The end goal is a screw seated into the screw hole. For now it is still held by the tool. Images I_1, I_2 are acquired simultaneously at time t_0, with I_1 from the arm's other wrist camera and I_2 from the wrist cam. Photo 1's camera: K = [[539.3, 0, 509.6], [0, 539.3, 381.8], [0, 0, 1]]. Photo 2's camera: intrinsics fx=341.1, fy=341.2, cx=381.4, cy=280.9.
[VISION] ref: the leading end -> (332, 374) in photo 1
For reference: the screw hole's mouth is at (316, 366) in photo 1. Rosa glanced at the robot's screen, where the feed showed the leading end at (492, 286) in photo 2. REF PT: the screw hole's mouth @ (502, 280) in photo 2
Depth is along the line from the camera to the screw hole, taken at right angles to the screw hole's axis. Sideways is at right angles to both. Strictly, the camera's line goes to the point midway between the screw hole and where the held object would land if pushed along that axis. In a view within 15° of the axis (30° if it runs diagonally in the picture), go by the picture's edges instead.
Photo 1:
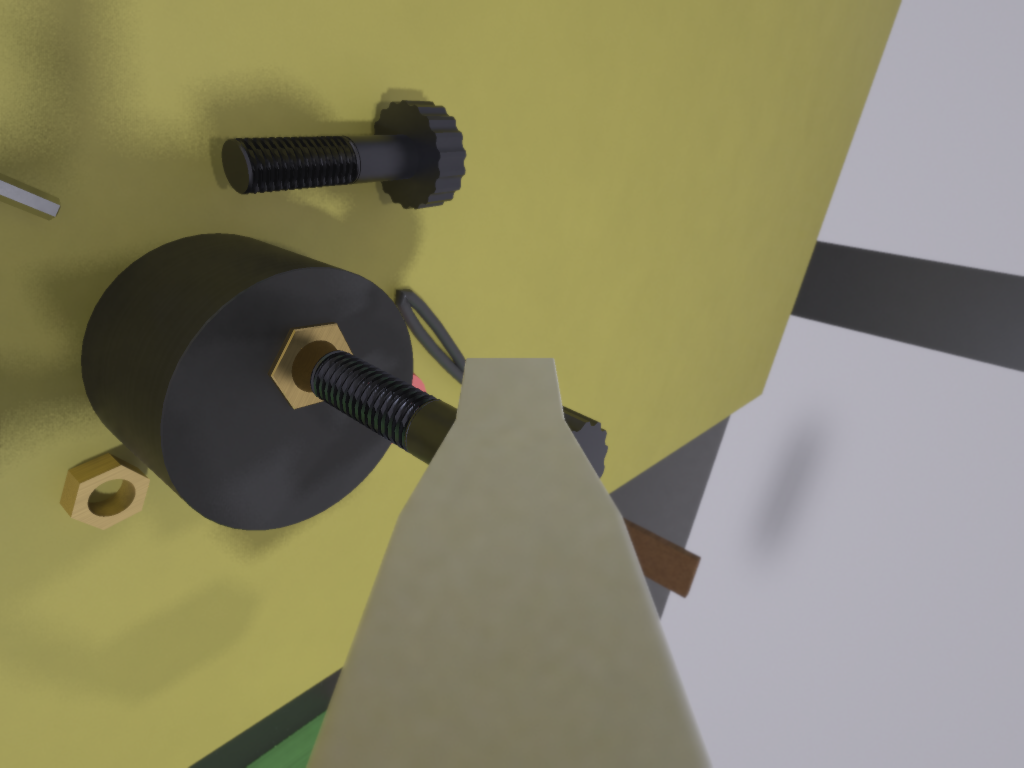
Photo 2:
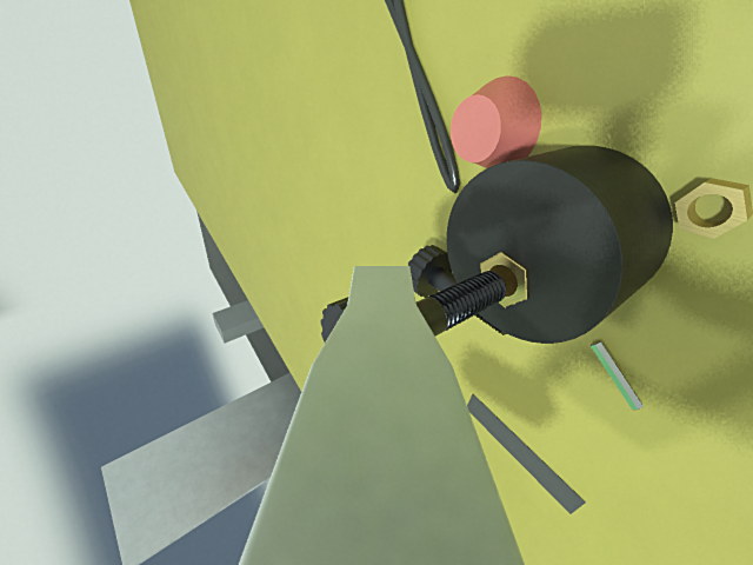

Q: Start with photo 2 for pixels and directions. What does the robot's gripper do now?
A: It's lined up and straight, so slide it straight in.
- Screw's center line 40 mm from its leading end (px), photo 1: (431, 429)
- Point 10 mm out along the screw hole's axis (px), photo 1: (337, 377)
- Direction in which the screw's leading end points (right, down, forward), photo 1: [-0.79, -0.35, 0.50]
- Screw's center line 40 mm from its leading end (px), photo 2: (431, 316)
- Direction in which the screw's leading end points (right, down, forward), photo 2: [0.79, -0.29, 0.54]
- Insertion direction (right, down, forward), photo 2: [0.79, -0.32, 0.52]
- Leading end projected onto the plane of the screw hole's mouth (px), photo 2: (502, 280)
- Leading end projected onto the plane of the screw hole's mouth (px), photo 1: (316, 366)
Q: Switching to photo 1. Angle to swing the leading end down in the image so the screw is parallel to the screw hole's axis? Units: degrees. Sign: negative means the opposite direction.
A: 1.3
